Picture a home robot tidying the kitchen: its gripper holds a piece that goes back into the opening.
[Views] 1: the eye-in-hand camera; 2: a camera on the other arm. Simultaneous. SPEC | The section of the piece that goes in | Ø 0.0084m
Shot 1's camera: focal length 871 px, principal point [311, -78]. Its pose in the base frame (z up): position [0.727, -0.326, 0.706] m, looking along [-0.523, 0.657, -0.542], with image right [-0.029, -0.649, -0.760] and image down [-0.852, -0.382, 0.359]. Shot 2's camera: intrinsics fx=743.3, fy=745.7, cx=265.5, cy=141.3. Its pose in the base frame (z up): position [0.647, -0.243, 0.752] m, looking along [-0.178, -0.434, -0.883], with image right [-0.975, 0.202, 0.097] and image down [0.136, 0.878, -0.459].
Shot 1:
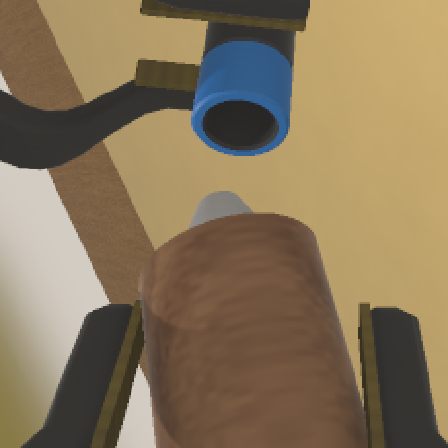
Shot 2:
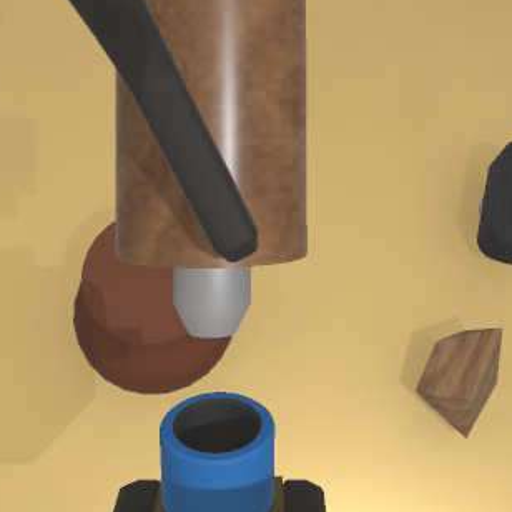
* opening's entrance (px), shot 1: [240, 126]
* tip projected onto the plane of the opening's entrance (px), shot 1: [229, 123]
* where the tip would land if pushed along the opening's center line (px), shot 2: [214, 431]
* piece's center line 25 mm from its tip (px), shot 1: [258, 414]
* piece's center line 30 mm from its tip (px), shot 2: [212, 60]
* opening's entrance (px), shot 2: [217, 423]
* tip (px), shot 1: [218, 204]
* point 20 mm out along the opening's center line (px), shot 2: [215, 265]
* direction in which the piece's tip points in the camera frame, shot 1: [-0.24, -0.61, 0.75]
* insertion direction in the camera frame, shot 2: [0.00, 0.97, 0.26]
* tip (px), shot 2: [212, 332]
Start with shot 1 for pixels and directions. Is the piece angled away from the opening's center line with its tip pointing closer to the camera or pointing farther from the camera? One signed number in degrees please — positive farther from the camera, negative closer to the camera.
0
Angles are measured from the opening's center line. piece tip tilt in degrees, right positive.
-16
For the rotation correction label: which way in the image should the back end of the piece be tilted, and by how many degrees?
Left, 16°
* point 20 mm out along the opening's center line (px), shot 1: [223, 260]
